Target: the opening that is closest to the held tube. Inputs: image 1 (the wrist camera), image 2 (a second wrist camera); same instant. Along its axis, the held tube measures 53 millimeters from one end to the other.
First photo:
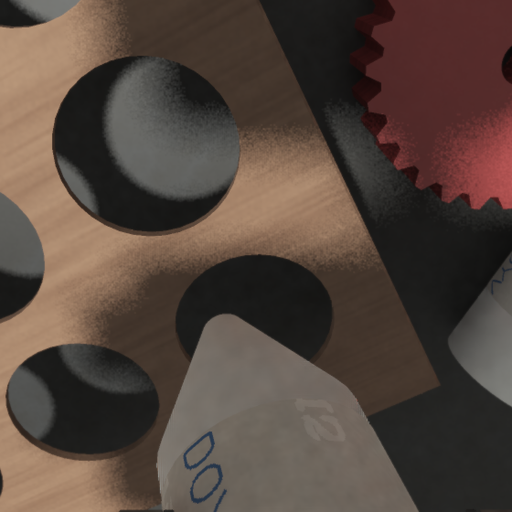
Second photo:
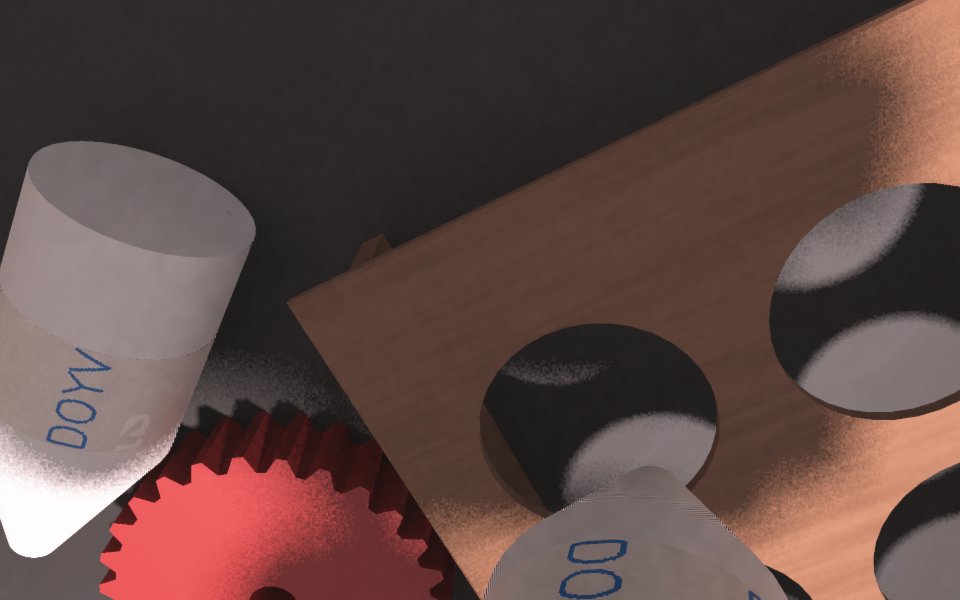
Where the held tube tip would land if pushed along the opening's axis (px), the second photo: (644, 459)
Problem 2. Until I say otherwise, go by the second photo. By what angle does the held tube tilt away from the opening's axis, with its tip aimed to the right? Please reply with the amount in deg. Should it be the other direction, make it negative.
9
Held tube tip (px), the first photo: (223, 330)
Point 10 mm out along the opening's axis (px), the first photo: (260, 364)
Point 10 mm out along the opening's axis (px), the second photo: (604, 488)
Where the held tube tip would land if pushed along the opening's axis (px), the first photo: (222, 308)
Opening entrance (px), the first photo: (255, 325)
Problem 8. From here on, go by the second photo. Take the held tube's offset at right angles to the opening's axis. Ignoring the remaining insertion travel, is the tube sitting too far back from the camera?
Yes.
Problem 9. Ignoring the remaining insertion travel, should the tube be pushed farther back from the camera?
No.
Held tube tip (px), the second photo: (651, 492)
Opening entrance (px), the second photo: (598, 431)
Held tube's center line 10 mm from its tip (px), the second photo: (644, 550)
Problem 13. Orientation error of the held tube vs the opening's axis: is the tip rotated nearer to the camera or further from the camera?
Further
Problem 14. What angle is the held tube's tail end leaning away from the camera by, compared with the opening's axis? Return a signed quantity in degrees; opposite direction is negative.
-6
